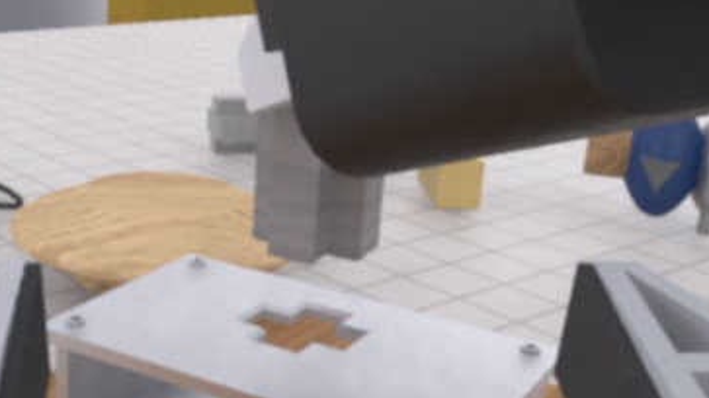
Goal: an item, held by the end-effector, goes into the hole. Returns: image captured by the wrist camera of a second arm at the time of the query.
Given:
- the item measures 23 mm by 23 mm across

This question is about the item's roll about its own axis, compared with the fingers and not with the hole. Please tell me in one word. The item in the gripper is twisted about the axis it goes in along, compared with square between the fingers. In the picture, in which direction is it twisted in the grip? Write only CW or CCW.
CCW

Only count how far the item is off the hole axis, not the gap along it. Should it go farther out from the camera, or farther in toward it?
Farther out from the camera, 2.5 mm.

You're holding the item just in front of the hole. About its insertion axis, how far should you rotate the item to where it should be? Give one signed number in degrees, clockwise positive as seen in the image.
+3.3°

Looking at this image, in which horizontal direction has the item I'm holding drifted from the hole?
To the right.

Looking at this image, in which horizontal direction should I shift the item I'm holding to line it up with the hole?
To the left.

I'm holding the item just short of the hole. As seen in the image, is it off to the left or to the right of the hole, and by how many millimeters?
To the right, 1.4 mm
